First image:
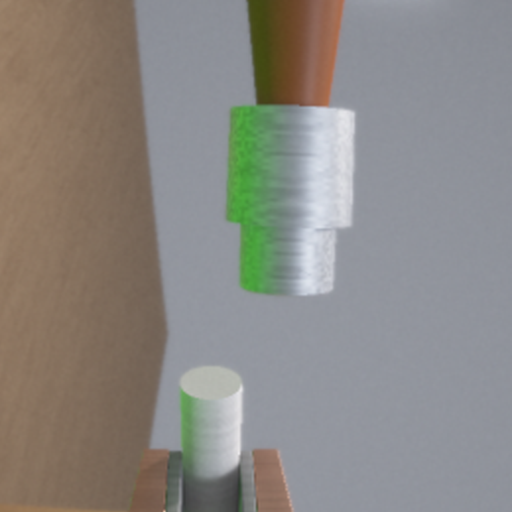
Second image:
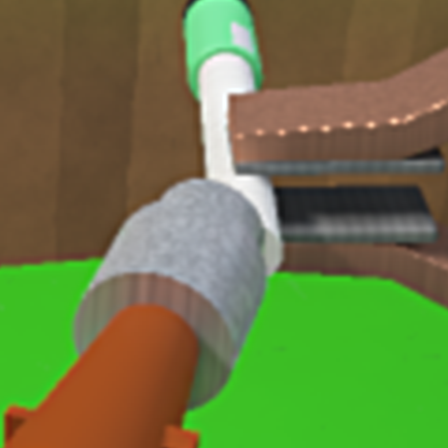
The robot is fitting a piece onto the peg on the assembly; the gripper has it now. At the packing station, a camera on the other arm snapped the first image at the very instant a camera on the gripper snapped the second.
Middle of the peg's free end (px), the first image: x=210, y=382
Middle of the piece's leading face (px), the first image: x=285, y=288
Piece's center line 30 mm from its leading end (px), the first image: x=293, y=79
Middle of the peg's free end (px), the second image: x=247, y=253
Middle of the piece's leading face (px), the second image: x=209, y=229
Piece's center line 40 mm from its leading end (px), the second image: x=112, y=425
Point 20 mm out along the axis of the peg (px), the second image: x=257, y=339
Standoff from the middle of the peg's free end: 12.6 mm
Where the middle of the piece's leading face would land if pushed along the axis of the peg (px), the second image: x=205, y=180
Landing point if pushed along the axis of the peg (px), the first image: x=281, y=362
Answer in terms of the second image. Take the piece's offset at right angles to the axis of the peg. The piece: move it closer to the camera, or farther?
Farther
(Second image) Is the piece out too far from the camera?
No
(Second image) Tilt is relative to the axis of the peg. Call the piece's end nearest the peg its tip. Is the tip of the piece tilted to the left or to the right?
The tip is tilted to the right.
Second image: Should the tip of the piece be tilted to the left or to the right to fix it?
The tip should be tilted to the left.
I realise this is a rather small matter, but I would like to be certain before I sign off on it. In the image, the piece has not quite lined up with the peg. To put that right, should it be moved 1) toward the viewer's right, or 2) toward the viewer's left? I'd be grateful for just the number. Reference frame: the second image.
1
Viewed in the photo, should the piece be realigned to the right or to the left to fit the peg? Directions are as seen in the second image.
Right
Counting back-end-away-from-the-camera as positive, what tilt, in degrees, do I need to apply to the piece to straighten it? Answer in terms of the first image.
-15 degrees
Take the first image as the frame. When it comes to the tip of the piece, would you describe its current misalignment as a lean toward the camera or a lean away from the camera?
Toward
